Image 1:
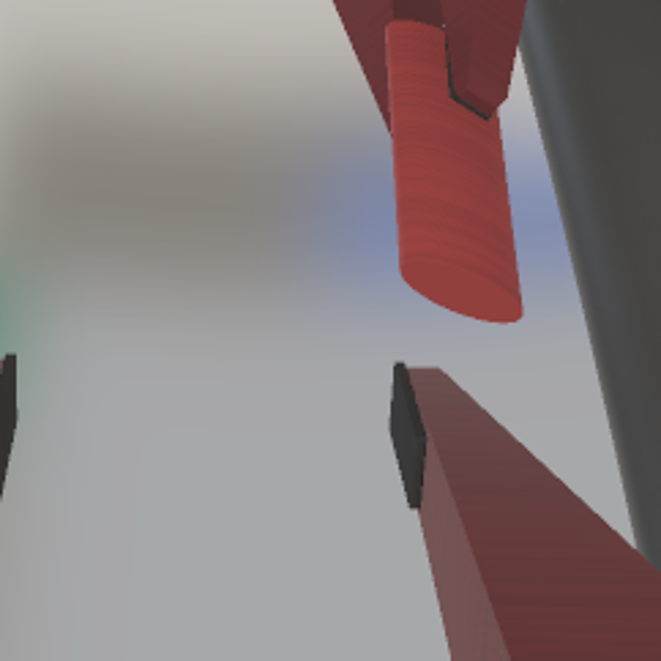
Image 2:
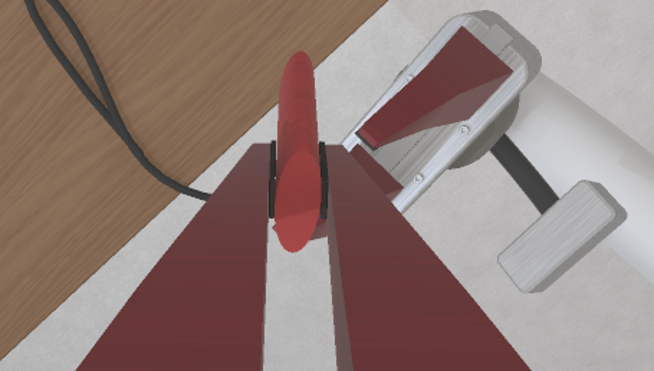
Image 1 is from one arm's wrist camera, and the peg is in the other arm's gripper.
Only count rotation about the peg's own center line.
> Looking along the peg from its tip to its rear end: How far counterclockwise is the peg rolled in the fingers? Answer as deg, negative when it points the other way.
4

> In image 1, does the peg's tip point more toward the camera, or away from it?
Toward
